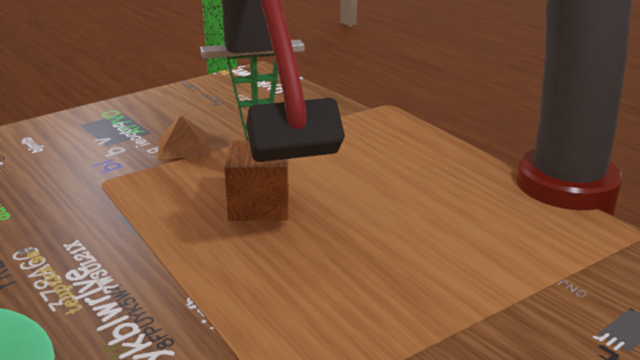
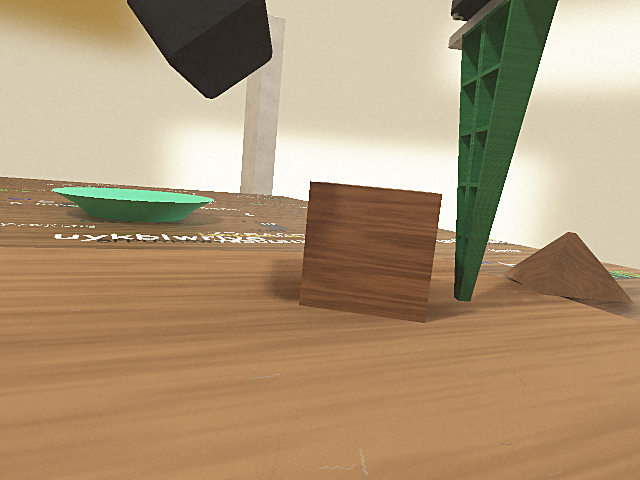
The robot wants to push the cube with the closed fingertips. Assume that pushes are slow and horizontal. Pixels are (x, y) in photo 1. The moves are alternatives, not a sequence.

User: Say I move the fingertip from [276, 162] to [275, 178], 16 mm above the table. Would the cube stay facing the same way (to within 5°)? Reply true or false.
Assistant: false

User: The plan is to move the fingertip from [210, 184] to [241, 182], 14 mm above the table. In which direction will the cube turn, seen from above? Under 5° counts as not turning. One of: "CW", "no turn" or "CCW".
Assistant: CW

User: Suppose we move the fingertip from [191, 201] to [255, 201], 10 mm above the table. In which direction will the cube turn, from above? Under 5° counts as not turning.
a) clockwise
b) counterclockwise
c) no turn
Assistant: b

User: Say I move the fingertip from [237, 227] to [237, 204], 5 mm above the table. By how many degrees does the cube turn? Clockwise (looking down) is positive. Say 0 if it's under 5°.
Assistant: 19

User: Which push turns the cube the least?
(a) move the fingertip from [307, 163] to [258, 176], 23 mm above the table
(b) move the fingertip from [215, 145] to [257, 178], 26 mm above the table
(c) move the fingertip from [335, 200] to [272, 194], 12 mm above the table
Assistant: (c)
